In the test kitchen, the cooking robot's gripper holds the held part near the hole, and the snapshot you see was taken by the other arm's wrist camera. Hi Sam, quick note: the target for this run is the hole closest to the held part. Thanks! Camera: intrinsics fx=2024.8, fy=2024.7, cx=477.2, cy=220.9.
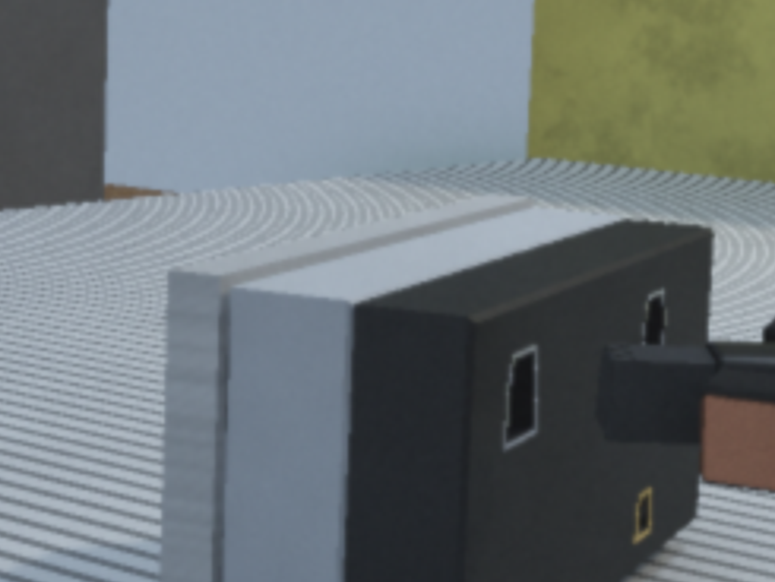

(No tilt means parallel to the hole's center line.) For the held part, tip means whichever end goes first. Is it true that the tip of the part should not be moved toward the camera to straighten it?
Yes
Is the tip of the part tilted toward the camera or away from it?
toward
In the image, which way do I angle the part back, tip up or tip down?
Tip up
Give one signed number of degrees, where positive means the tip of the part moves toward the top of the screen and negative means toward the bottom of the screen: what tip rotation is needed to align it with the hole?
5
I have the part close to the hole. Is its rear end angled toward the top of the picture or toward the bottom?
Top
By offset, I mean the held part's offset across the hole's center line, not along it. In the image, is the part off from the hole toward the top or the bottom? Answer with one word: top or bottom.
top
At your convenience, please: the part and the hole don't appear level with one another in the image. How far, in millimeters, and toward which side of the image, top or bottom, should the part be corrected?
Toward the bottom, 2.8 mm
